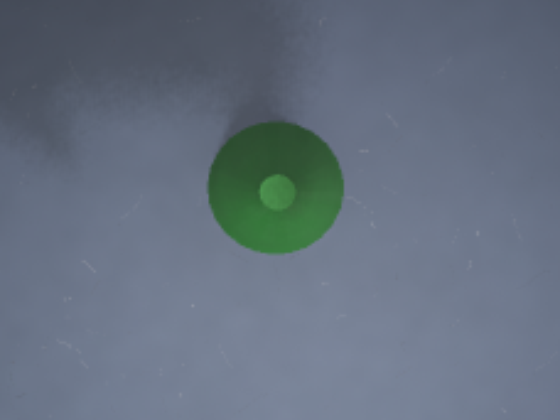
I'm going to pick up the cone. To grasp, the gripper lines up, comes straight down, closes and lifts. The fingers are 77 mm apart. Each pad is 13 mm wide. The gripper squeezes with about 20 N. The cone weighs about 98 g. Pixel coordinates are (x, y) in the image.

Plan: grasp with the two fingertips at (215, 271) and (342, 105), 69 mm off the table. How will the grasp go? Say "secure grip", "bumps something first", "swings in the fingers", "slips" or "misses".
secure grip
